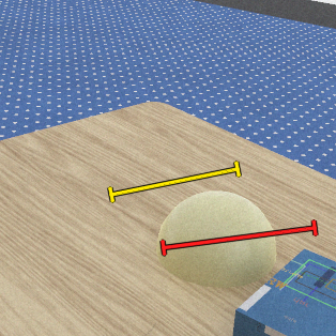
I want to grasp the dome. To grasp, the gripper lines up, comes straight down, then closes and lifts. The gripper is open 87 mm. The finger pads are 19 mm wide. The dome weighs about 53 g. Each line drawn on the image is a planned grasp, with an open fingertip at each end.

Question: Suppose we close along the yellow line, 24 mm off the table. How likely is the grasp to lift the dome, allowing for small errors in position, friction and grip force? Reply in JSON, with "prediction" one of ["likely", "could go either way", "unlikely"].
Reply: {"prediction": "unlikely"}
